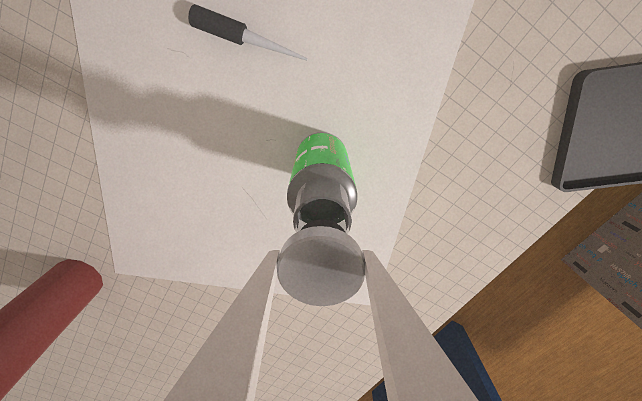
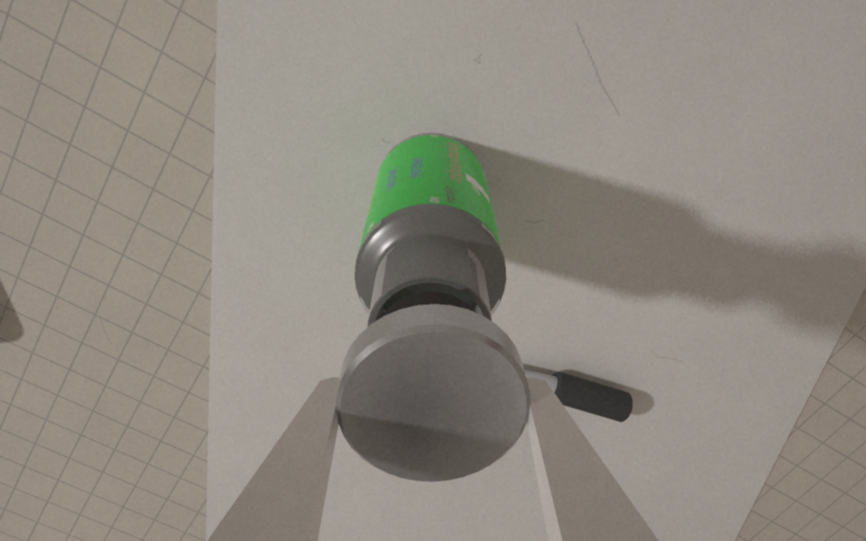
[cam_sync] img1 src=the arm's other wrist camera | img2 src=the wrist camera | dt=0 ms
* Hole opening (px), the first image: (322, 222)
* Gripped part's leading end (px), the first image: (322, 241)
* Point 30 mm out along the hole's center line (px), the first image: (322, 256)
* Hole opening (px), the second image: (430, 332)
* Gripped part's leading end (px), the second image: (429, 341)
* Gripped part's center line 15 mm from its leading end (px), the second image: (431, 378)
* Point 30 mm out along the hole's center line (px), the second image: (429, 407)
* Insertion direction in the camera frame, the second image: [0.00, -0.44, 0.90]
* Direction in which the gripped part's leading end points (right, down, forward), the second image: [-0.04, -0.44, 0.90]
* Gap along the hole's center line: 11.2 mm
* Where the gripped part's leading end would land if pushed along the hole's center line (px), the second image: (429, 316)
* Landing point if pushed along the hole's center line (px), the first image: (322, 229)
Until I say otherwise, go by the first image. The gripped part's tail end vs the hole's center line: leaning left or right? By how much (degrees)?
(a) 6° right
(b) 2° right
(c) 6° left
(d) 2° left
d
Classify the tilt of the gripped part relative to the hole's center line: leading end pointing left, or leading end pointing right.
Right
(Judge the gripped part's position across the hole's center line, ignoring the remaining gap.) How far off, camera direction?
4.6 mm too far from the camera.
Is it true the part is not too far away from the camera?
No
